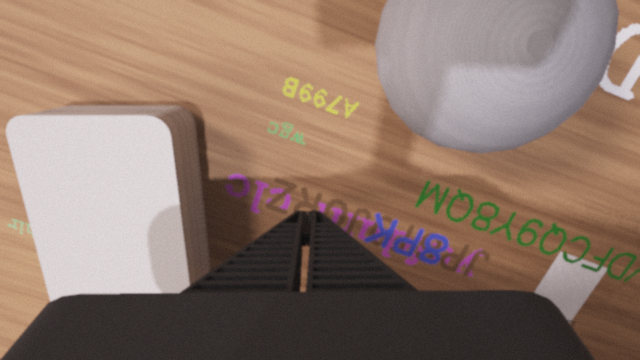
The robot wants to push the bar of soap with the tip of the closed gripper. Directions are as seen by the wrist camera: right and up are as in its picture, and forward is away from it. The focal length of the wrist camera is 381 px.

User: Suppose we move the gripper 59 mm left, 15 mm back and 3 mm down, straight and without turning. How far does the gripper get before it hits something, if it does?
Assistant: About 38 mm

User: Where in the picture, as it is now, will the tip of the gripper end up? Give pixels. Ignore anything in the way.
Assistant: (143, 227)

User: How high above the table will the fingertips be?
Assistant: 24 mm

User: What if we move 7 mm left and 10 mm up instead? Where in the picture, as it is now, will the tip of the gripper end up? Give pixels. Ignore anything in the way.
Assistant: (290, 191)

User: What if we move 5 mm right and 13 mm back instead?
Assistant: (320, 220)
